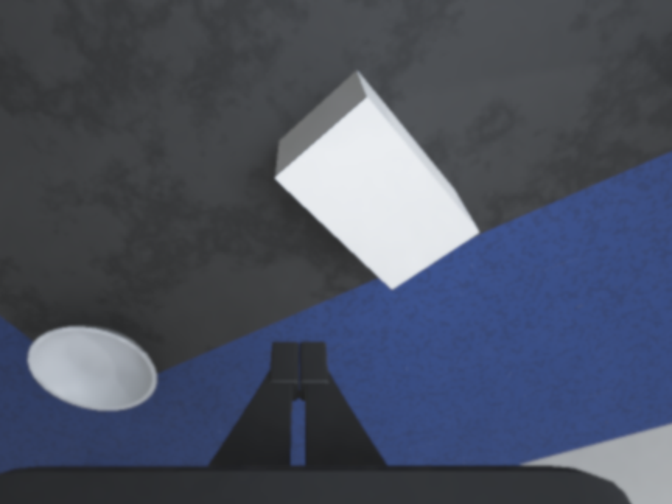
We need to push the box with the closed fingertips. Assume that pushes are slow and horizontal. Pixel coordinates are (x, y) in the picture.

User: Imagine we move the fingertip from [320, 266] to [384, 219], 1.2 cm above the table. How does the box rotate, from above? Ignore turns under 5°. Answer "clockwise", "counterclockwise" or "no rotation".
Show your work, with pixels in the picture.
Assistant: In the picture, it goes mostly right.
The center of mass is at [375, 184]. Projected to the push's height, it's at [372, 175].
The push's line passes below the center of mass.
Pushing right, below the center of mass, turns it counterclockwise.
Answer: counterclockwise
